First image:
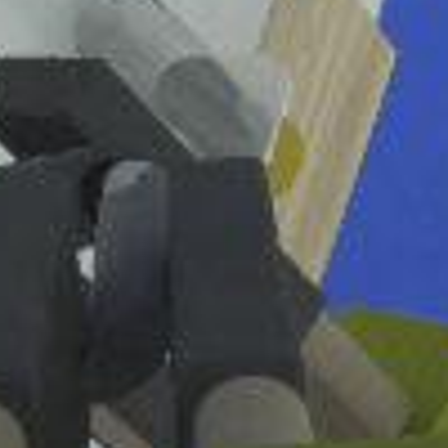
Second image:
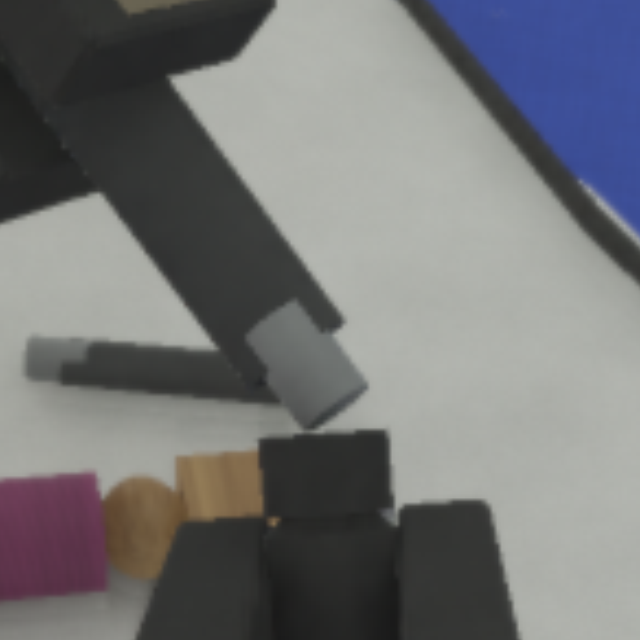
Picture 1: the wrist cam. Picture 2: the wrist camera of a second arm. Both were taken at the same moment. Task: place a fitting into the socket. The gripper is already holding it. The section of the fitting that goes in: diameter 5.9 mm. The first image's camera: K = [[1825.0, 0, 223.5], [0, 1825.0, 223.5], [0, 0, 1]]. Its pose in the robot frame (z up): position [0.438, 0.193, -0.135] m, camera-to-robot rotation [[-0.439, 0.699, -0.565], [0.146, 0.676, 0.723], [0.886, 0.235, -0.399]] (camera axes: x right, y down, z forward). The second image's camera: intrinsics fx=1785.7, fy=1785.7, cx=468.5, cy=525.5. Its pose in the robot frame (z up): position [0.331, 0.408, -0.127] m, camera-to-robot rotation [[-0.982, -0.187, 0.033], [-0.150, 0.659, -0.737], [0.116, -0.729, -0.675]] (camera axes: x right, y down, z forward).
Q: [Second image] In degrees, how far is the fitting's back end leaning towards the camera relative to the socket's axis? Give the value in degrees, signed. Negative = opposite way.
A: -10
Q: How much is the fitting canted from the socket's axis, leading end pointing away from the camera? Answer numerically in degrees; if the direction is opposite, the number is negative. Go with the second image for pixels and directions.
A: -10
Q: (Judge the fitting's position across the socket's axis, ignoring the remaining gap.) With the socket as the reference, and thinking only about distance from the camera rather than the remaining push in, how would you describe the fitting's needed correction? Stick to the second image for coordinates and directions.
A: Further from the camera
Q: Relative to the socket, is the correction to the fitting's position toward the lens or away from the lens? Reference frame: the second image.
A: Away from the lens
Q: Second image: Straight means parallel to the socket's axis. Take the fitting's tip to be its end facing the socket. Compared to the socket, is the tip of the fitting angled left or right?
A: Right.
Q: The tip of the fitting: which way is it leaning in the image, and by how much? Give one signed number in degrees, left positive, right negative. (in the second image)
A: -32°
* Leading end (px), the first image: [135, 190]
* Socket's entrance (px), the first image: [111, 194]
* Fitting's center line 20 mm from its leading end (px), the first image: [131, 262]
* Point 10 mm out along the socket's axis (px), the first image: [160, 187]
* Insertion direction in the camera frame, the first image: [-0.47, 0.05, 0.88]
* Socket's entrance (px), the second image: [322, 433]
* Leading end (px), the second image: [337, 408]
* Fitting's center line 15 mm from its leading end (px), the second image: [214, 243]
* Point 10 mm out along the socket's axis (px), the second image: [312, 295]
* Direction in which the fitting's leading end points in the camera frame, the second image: [0.60, 0.80, -0.05]
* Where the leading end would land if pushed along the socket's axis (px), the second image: [338, 432]
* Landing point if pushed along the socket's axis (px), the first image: [127, 191]
